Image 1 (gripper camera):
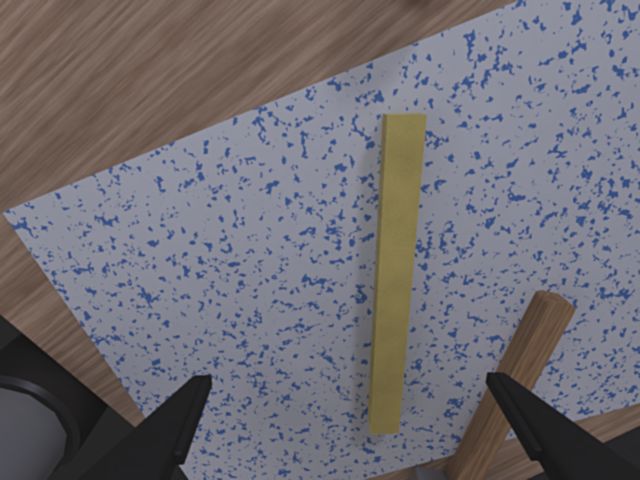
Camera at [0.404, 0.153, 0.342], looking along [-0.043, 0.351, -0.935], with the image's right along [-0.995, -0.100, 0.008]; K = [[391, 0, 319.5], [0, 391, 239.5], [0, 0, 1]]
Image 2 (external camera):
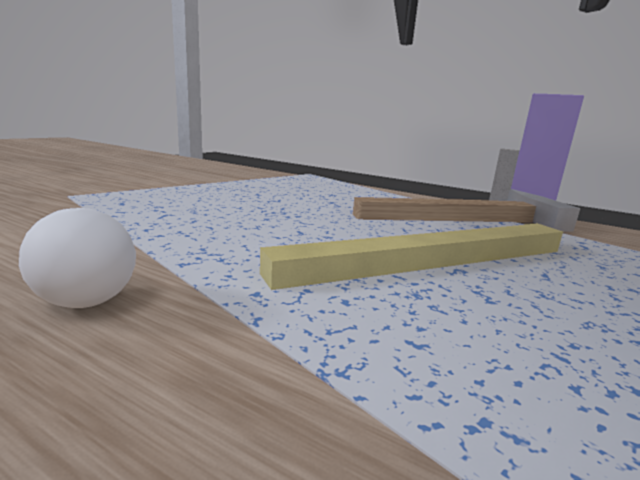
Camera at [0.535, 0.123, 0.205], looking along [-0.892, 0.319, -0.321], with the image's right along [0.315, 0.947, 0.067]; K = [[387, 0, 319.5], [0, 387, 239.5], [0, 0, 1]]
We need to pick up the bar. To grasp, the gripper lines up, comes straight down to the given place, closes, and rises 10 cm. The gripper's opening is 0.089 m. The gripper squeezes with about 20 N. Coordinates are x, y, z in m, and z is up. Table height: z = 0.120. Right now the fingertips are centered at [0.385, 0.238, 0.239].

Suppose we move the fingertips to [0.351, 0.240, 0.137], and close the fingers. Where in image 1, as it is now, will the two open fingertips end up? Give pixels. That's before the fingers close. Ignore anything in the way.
[317, 264] and [471, 263]

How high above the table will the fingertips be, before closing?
0.017 m

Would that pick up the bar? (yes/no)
no

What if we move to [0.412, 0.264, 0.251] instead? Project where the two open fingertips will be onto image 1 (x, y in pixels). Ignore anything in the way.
[117, 463] and [398, 460]

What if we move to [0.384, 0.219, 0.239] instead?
[216, 327] and [505, 325]

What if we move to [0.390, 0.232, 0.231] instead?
[204, 346] and [466, 344]

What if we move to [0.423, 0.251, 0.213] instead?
[132, 351] and [357, 349]

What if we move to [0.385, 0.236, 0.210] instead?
[231, 322] and [456, 320]

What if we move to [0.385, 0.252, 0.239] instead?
[212, 411] and [475, 409]

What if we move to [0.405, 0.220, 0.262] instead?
[109, 376] and [461, 373]

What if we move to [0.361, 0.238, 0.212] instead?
[289, 336] and [516, 334]
